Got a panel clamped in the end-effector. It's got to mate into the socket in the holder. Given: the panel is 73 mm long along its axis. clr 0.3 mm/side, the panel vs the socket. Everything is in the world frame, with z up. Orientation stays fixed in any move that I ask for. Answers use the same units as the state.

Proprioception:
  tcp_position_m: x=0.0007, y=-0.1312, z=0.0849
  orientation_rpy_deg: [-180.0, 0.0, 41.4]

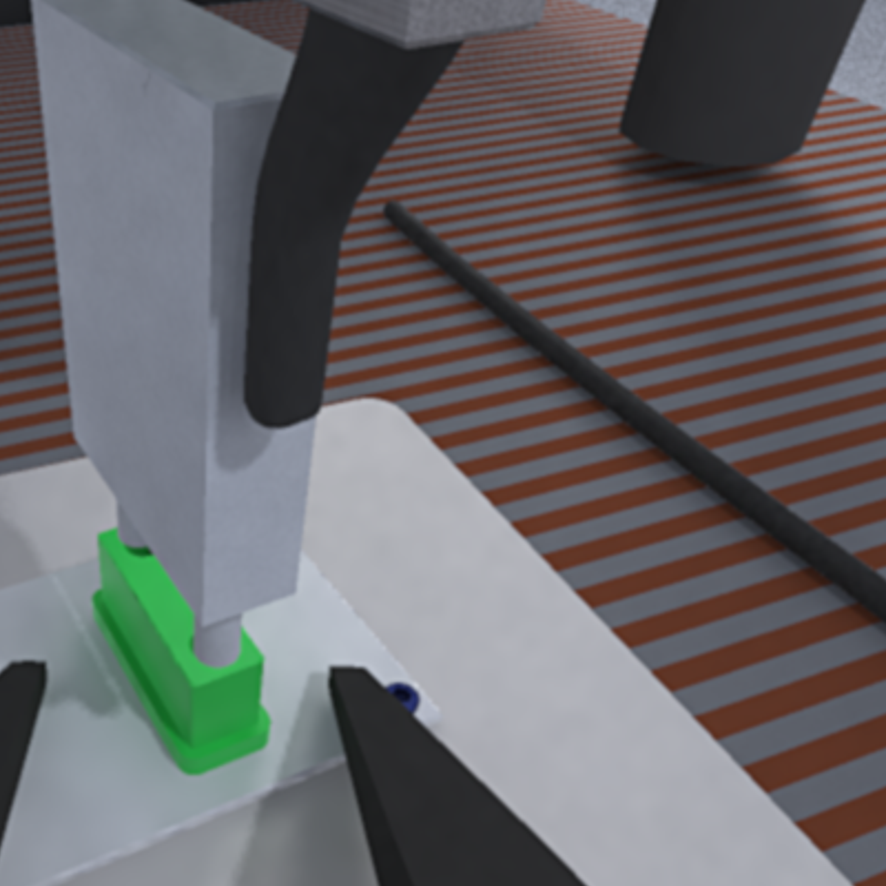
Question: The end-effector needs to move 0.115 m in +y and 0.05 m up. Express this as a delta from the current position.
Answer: x=0.0000, y=0.1150, z=0.0500
